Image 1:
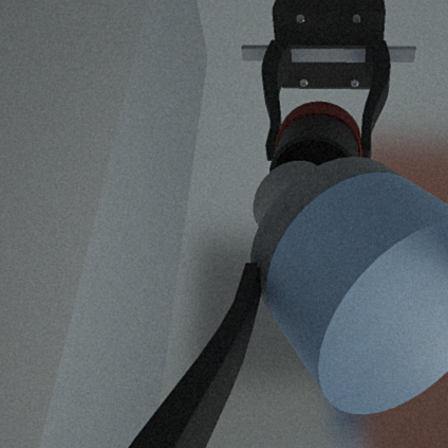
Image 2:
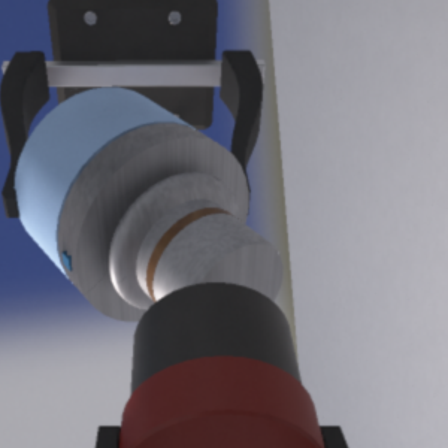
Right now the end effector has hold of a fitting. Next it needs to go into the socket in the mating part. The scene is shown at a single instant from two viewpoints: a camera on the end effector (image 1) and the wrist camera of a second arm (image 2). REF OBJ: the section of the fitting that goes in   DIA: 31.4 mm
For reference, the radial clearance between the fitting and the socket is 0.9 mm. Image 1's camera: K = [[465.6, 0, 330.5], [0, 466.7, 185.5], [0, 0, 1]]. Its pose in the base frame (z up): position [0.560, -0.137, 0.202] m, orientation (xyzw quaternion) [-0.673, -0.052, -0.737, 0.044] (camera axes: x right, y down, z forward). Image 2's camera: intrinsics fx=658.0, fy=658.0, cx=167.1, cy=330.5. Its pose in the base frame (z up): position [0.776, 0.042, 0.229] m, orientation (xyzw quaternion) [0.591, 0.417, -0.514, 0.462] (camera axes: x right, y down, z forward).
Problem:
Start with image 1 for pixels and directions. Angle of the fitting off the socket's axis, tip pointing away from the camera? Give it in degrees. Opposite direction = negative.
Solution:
8
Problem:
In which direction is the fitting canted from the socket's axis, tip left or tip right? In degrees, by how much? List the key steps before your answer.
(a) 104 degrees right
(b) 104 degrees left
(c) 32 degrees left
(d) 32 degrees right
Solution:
Tip at (290,198)
50 mm back along its center line: (366,271)
If it were straight, that would be at (269,288)
The difference has a component of 92.7 px right
At about 3.51 px/mm, that's 92.7 / 3.51 = 26.4 mm
Its tail end leans asin(26.4 / 50) = 32° that way, so its tip points left
Answer: c
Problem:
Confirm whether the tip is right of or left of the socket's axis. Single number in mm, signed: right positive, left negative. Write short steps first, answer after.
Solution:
Tip at (290,198), socket at (313,177)
Gap along the axis ≈ 17.9 mm
Pushed straight in, it lands at (296,176)
Its miss has a component of 17.8 px left
Scale that way ≈ 2.47 px/mm
Offset = 17.8 / 2.47 = 7.2 mm
Answer: -7.2
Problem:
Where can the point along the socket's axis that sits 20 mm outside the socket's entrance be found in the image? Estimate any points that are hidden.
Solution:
(309,202)
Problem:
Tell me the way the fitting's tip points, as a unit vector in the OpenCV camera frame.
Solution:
[-0.50, -0.40, 0.76]
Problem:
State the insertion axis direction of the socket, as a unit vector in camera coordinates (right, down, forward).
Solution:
[0.04, -0.47, 0.88]
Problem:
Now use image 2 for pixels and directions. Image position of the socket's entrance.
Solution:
(212,345)
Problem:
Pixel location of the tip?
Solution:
(237,296)
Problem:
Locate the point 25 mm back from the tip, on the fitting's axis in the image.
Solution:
(182,249)
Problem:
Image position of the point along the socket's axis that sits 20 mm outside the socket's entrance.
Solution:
(208,292)
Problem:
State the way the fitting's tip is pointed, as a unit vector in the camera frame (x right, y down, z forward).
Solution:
[0.54, 0.55, -0.63]
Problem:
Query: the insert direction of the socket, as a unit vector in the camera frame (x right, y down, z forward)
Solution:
[0.00, 0.65, -0.76]
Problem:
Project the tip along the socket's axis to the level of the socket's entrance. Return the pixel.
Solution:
(243,343)
